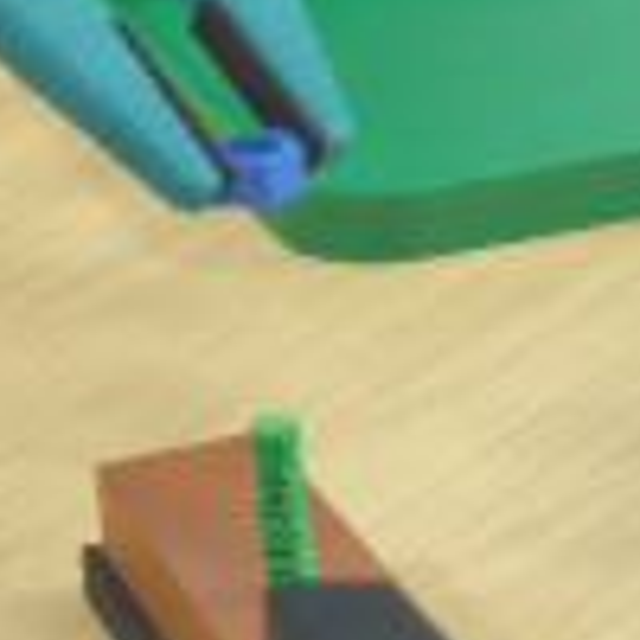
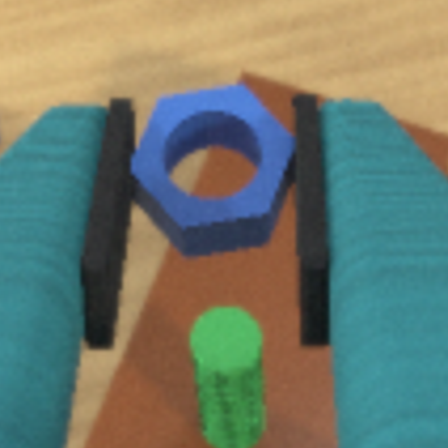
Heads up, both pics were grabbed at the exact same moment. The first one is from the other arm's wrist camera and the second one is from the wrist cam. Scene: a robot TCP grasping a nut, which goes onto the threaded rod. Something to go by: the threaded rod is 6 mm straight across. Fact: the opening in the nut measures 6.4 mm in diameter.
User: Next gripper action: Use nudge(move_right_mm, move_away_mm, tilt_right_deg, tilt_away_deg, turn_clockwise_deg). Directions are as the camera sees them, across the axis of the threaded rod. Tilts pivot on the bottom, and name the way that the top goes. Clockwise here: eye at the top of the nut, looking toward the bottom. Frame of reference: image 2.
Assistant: nudge(0.0, -0.2, 0, 0, 0)
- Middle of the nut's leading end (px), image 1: (255, 193)
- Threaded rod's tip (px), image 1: (274, 421)
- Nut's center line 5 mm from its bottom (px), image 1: (252, 148)
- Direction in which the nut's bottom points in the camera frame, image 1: [0.10, 0.87, 0.48]
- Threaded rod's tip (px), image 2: (226, 338)
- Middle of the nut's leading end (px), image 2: (215, 189)
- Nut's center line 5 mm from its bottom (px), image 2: (212, 155)
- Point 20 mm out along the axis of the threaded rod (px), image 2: (218, 232)
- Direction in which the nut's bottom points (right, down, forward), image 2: [0.04, 0.43, 0.90]
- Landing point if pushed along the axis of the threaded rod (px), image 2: (226, 336)
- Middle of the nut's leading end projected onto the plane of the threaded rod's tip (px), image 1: (275, 421)
